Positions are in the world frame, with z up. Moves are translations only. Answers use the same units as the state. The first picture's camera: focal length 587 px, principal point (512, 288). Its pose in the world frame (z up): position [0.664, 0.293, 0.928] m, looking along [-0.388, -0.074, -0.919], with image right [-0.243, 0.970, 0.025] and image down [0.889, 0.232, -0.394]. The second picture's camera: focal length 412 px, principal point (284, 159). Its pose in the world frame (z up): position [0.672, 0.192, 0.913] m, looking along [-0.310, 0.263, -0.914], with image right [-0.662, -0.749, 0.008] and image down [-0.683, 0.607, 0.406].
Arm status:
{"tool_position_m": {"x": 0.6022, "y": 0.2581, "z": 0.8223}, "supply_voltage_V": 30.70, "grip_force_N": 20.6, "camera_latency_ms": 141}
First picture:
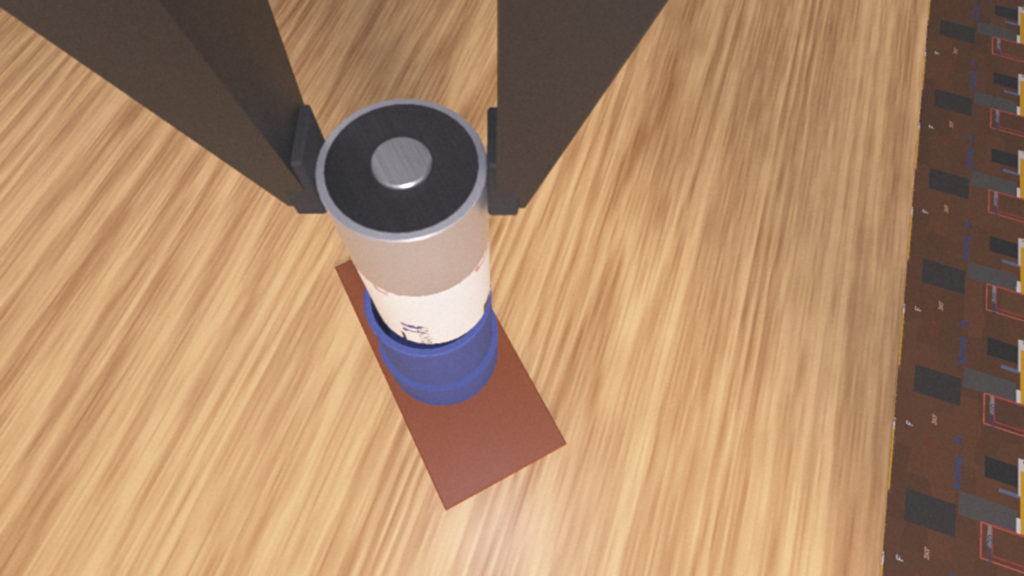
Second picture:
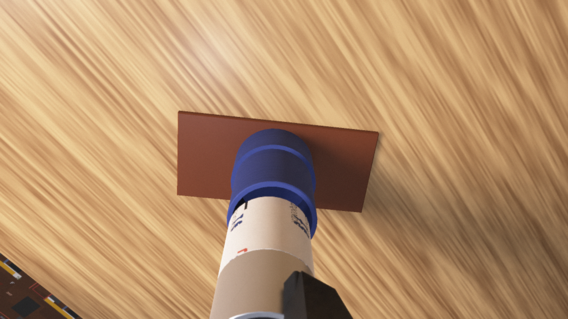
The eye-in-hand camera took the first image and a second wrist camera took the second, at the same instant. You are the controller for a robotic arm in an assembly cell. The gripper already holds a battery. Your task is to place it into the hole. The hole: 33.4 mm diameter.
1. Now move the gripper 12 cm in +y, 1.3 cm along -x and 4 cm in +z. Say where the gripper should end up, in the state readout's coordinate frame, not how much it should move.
{"x": 0.5892, "y": 0.3781, "z": 0.8623}
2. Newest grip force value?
20.6 N
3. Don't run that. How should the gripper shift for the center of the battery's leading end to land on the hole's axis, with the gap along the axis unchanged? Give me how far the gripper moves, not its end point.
{"x": 0.0004, "y": -0.0020, "z": 0.0000}
